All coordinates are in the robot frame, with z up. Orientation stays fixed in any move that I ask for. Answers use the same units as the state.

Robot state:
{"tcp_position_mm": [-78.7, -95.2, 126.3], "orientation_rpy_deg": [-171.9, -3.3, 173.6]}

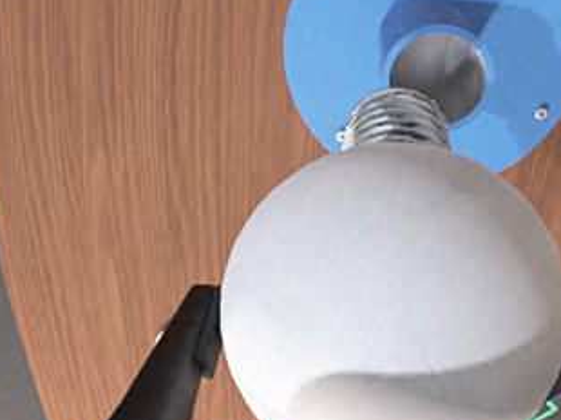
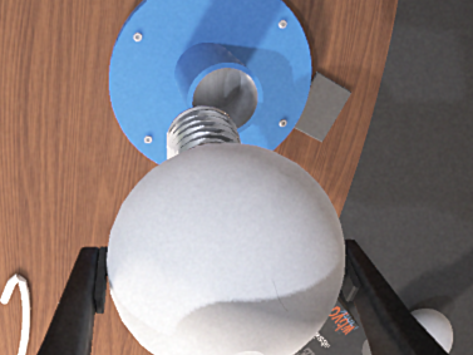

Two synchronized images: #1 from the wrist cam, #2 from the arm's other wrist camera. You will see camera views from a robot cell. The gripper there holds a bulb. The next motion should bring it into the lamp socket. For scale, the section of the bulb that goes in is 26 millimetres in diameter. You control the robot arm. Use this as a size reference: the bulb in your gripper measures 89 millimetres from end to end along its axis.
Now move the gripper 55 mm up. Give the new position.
[-78.7, -95.2, 181.3]
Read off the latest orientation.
[-171.9, -3.3, 173.6]
